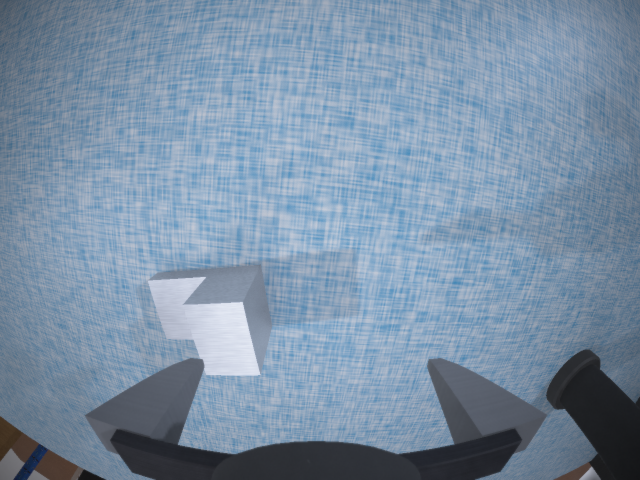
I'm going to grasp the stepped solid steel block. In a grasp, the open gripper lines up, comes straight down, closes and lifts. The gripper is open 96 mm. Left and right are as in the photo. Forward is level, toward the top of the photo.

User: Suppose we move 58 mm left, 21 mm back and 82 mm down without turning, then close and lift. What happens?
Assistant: It's held firmly, and lifts cleanly.

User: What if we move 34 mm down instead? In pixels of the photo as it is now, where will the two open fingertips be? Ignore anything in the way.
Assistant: [224, 322] and [407, 322]

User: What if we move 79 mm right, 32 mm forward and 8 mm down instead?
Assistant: [394, 288] and [565, 277]

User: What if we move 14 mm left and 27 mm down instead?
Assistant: [195, 328] and [384, 331]
